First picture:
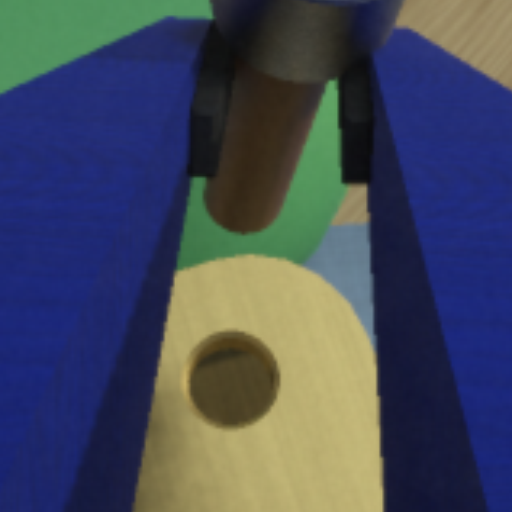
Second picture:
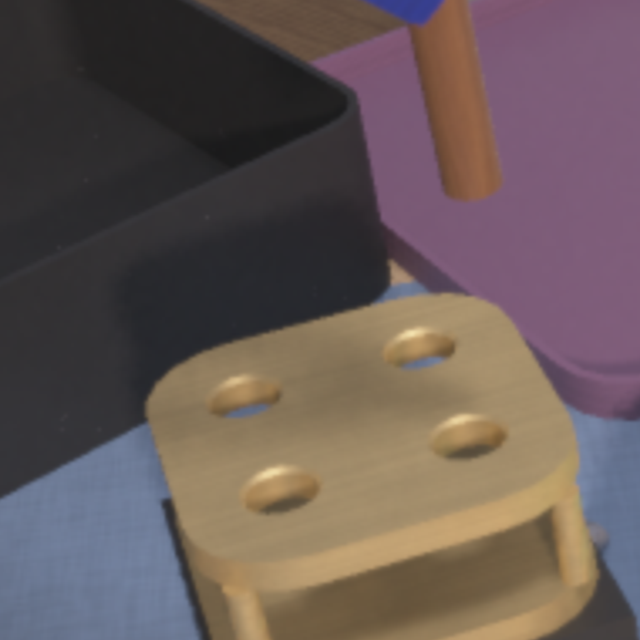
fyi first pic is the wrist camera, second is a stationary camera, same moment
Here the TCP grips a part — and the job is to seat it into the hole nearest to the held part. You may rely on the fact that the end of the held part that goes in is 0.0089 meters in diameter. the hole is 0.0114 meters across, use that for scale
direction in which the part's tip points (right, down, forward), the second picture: [0.11, 0.79, 0.61]
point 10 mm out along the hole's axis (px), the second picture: (458, 382)

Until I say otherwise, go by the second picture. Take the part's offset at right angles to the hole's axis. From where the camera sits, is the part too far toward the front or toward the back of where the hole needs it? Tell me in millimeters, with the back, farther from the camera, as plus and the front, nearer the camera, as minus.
-1 mm

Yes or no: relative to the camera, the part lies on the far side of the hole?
No
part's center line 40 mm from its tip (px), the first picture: (295, 24)

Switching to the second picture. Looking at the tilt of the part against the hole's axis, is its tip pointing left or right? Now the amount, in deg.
right, 1°

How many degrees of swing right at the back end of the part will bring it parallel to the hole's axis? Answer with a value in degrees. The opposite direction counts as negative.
1

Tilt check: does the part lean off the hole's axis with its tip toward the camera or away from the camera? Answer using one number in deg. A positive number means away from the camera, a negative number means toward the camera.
5

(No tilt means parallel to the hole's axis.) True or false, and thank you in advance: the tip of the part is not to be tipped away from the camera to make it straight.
True

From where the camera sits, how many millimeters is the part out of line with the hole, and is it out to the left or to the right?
7 mm, to the right

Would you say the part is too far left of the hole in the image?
No
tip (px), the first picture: (243, 195)
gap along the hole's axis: 0.044 m
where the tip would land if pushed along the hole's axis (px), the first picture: (233, 321)
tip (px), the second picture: (473, 184)
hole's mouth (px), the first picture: (230, 379)
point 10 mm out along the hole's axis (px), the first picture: (232, 356)
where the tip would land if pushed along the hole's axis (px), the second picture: (516, 432)
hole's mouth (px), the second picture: (468, 436)
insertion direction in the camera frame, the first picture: [-0.07, 0.55, 0.83]
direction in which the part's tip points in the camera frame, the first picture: [-0.15, 0.54, 0.83]

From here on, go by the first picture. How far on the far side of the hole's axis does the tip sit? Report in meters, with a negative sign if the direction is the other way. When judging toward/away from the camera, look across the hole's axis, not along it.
0.008
